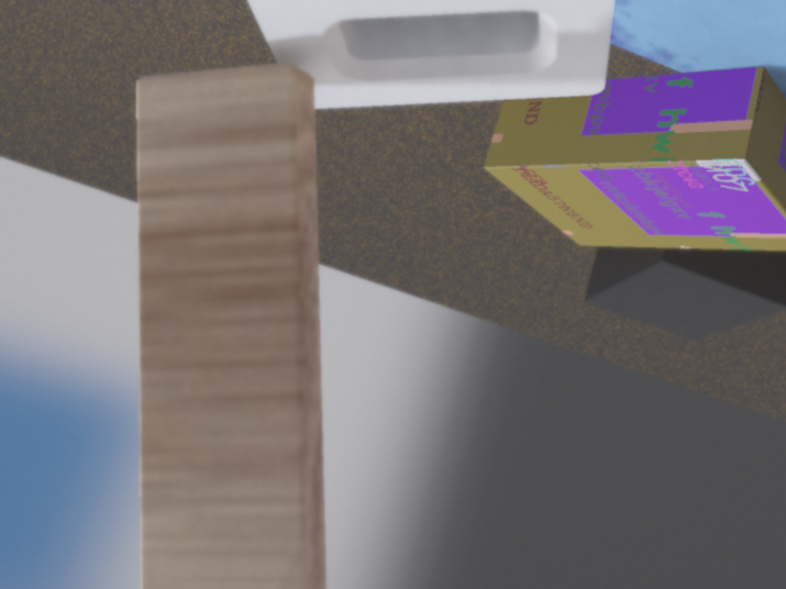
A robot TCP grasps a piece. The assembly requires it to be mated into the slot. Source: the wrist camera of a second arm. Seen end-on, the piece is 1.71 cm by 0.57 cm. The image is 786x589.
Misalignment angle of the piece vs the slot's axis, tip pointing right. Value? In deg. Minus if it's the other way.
-3
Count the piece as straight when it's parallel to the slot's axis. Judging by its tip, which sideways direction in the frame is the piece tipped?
Left
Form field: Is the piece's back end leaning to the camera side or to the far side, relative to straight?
The back end leans 16° to the far side.
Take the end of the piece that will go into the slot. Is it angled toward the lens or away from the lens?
Toward the lens
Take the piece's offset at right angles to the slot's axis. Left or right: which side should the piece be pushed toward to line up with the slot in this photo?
right
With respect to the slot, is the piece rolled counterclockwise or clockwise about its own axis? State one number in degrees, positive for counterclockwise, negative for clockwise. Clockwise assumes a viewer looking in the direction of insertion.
11
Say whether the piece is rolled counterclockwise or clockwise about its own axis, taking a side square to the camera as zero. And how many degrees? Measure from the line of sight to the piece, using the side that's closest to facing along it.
27° counterclockwise
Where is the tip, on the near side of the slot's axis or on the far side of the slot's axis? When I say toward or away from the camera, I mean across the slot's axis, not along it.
Far side
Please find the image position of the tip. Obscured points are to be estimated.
[226, 74]
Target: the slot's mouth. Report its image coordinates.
[442, 47]
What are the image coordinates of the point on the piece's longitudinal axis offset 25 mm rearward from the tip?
[230, 318]
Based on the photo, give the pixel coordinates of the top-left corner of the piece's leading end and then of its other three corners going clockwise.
[141, 76], [290, 62], [309, 73], [167, 86]
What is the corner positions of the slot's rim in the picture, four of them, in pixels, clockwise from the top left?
[335, 28], [540, 18], [541, 65], [351, 74]
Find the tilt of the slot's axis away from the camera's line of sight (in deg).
58
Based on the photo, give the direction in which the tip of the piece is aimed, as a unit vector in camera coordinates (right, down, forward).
[-0.04, -1.00, 0.09]
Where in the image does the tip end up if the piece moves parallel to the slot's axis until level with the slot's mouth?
[227, 63]
